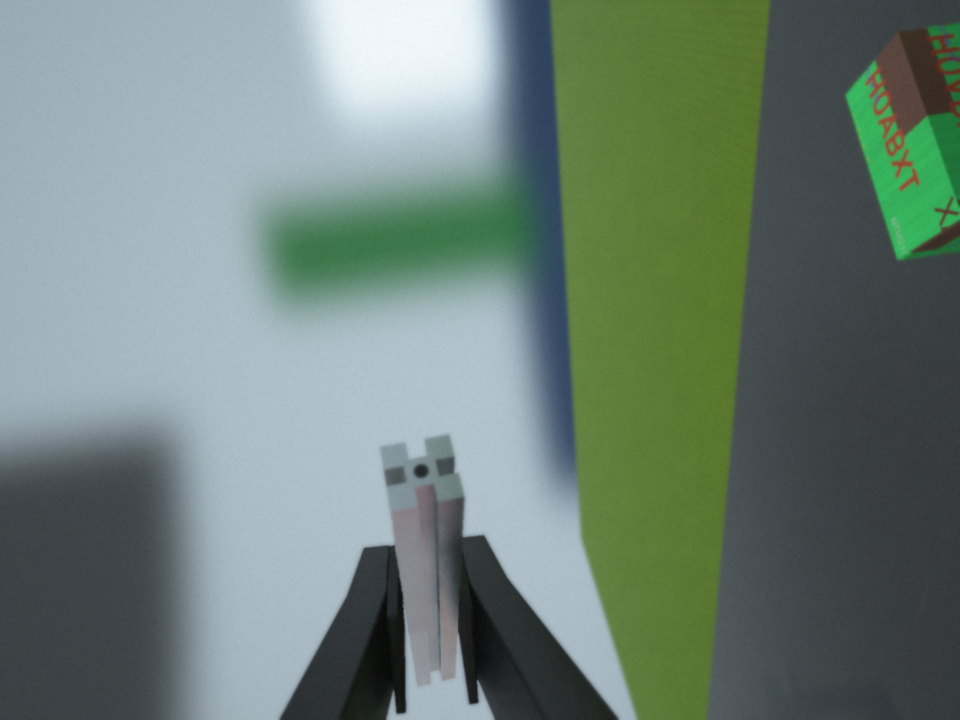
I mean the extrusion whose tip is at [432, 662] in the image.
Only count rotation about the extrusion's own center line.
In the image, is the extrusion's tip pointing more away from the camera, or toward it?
Away
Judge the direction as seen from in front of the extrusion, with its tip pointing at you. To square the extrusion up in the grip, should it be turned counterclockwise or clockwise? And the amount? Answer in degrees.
Counterclockwise, 6°
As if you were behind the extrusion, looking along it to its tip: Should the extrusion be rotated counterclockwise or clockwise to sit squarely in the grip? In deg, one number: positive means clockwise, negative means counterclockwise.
+6
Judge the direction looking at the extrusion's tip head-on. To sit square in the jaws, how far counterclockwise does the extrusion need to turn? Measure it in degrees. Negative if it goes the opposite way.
+6
